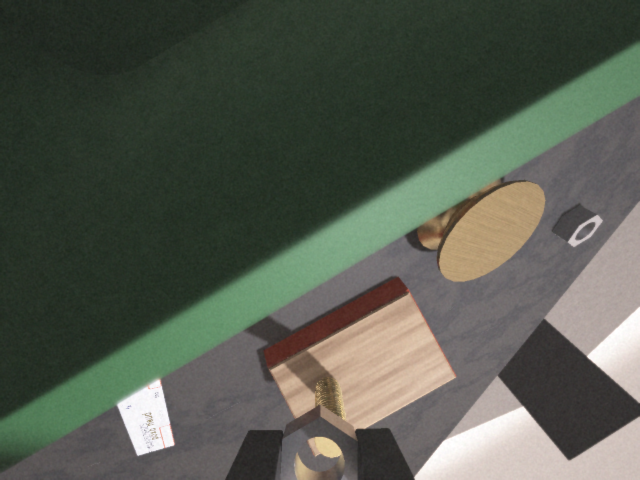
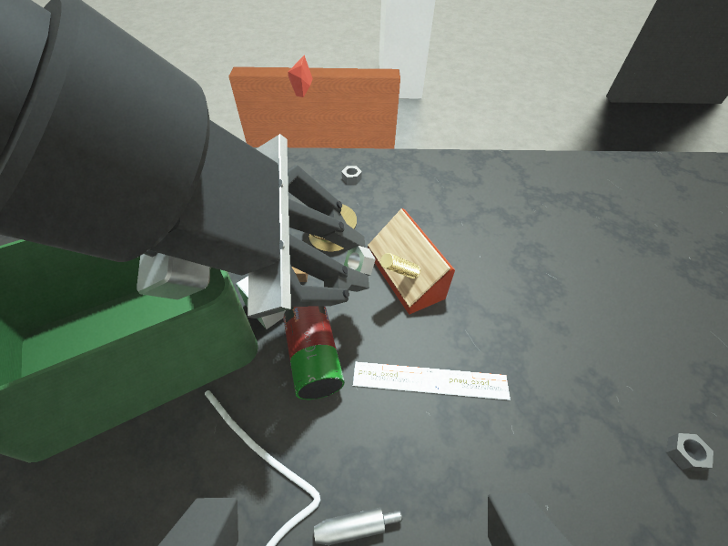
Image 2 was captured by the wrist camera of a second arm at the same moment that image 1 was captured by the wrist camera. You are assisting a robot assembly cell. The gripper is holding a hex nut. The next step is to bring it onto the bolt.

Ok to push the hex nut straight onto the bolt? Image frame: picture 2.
No. Swing the hex nut's back end 5.2 degrees toward the top of the picture and 7.6 degrees toward the viewer, pivoting on its leading end. Shift the hex nut 0.78 cm toward the top of the picture and 0.43 cm toward the viewer. Then guide it straight on.
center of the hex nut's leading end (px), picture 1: (319, 446)
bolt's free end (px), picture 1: (331, 440)
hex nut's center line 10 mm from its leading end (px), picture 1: (319, 464)
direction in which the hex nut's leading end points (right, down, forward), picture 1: [0.00, 0.20, 0.98]
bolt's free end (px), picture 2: (386, 260)
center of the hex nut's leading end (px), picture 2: (364, 264)
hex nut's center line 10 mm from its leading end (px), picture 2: (354, 261)
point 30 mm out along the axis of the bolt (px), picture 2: (360, 250)
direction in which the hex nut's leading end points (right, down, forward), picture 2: [0.74, 0.15, 0.65]
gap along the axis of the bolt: 1.61 cm
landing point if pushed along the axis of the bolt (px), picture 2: (378, 268)
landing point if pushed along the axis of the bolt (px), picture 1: (319, 416)
